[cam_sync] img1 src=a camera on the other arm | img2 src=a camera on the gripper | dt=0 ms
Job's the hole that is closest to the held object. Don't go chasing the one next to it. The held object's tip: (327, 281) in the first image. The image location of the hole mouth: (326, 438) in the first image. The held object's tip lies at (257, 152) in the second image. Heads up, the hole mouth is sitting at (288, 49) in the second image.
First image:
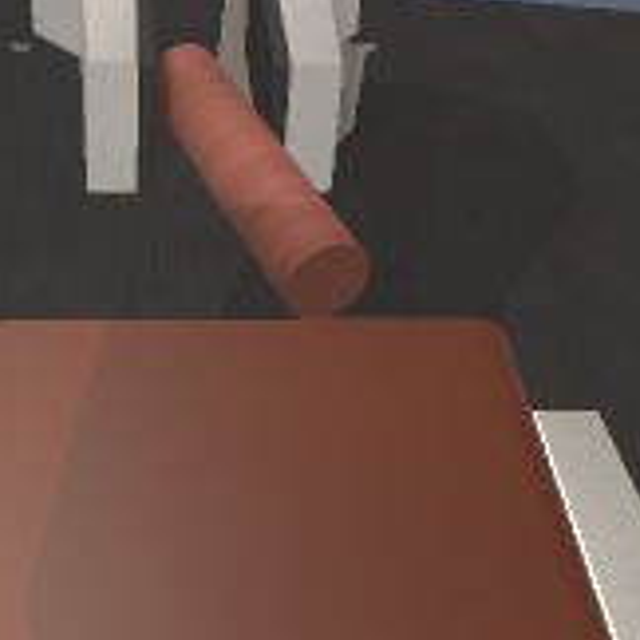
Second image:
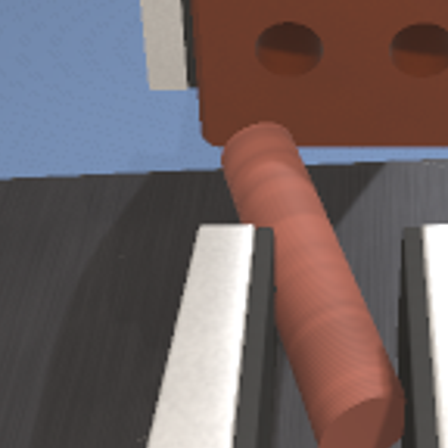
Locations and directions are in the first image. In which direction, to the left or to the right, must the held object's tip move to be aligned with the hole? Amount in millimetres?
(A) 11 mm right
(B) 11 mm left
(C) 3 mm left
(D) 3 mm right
C

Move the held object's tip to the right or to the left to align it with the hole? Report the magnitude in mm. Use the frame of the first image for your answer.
Left, 3 mm

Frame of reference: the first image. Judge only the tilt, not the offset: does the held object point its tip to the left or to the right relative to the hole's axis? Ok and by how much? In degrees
Right, 19 deg

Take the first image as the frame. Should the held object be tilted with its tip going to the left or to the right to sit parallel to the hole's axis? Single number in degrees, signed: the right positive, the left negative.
-19

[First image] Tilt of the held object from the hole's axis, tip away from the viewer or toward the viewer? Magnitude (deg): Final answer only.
Away, 4 deg

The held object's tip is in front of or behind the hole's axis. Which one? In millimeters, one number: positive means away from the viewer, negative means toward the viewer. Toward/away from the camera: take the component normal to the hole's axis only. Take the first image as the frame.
1

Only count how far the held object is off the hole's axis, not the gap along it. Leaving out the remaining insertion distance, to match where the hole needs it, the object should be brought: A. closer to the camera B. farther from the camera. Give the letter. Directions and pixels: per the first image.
A
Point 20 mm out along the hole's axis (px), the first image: (303, 307)
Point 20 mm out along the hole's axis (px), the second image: (282, 127)
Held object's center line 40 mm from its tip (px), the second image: (340, 365)
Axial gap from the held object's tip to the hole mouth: 25 mm
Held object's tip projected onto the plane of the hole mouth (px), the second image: (268, 52)
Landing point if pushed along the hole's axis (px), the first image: (359, 442)

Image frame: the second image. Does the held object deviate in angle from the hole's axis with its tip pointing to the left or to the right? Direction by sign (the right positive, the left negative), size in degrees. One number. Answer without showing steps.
-19
